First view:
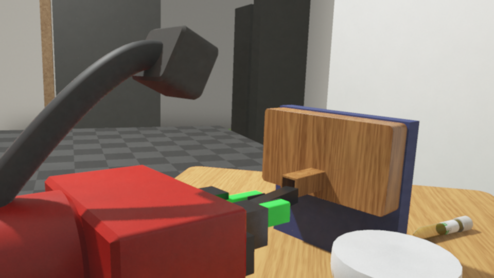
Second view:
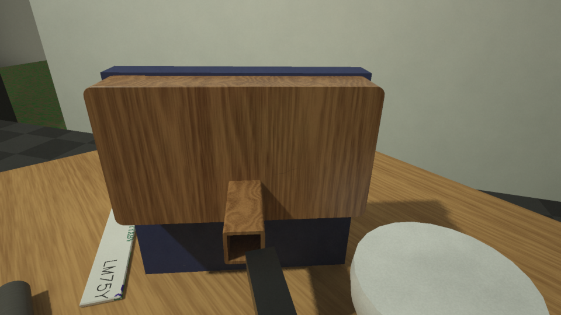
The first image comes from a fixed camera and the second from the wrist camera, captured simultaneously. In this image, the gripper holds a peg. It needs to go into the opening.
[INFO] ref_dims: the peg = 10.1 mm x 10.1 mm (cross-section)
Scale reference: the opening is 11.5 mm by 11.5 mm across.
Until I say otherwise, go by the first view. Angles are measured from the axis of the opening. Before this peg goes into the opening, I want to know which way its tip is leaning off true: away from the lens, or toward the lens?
Away from the lens

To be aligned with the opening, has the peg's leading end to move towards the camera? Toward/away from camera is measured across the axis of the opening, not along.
No

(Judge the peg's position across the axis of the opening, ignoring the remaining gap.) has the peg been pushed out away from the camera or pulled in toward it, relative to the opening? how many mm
pulled in toward the camera, 3.2 mm

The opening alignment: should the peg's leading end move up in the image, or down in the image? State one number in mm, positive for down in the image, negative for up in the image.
-5.9

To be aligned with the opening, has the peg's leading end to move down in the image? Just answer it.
No

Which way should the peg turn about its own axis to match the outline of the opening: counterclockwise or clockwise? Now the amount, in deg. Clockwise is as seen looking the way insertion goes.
3° clockwise
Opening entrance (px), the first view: (288, 186)
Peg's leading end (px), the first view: (291, 194)
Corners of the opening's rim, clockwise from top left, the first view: (282, 176), (295, 180), (294, 196), (281, 192)
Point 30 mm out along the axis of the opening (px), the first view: (258, 194)
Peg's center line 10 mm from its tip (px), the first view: (284, 197)
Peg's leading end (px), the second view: (260, 260)
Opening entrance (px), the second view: (244, 247)
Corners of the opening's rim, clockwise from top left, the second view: (226, 235), (260, 234), (261, 259), (228, 261)
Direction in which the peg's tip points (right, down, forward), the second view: [-0.24, -0.42, 0.87]
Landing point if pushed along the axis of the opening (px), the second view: (260, 255)
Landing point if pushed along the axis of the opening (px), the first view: (293, 193)
